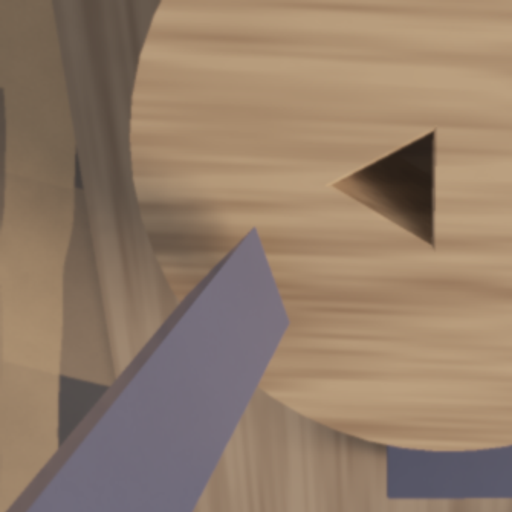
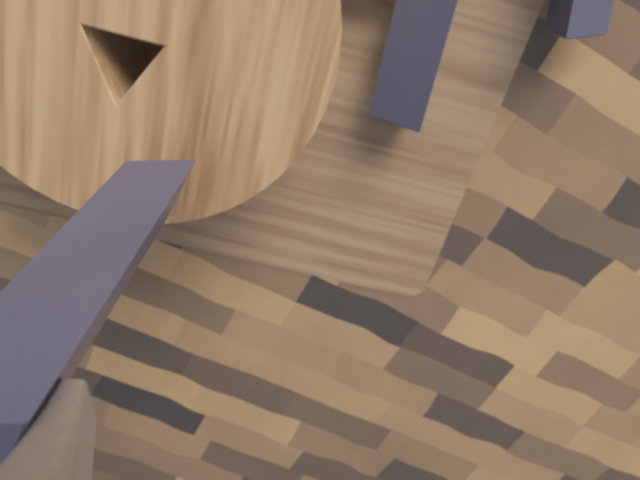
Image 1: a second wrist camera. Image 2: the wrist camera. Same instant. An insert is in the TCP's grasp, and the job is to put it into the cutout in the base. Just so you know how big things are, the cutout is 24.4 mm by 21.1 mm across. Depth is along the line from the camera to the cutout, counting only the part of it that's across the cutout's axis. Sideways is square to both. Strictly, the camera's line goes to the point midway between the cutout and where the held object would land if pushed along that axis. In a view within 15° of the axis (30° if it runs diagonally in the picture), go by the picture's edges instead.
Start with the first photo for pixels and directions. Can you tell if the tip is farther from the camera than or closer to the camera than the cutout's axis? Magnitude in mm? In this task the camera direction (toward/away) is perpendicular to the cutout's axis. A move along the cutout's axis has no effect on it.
farther, 31.4 mm

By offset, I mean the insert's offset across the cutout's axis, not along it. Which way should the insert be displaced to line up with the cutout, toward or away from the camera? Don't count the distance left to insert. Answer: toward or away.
toward

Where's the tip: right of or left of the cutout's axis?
left

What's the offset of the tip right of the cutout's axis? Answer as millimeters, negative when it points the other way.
-18.9

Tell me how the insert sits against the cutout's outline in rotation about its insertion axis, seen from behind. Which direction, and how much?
Counterclockwise, 15 degrees

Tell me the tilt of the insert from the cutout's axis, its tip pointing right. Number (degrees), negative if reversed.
1

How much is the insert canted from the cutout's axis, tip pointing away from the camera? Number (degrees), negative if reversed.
1

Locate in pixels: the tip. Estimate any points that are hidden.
[244, 280]

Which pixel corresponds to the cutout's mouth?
[398, 189]

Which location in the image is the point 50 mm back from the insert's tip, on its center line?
[164, 395]

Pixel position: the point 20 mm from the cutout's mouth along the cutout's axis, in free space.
[388, 219]

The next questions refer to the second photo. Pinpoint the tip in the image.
[164, 178]

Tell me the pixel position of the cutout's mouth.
[120, 59]

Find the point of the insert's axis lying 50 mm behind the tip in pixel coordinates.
[109, 254]

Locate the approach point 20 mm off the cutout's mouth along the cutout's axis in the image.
[97, 73]

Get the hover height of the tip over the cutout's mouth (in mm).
7.1 mm

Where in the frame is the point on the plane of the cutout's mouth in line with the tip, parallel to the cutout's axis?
[169, 170]

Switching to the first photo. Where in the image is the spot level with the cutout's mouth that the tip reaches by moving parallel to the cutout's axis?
[253, 268]
